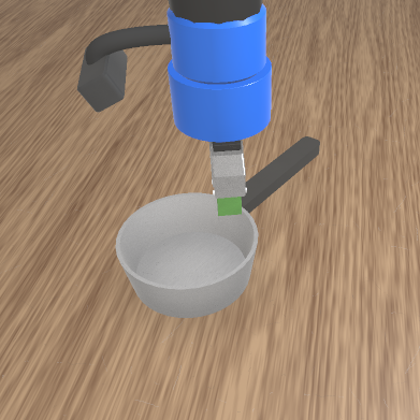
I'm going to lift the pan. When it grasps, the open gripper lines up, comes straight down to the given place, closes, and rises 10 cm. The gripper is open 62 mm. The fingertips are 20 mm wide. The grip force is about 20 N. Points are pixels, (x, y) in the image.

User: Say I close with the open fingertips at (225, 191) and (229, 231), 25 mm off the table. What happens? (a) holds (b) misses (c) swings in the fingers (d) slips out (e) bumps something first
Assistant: c
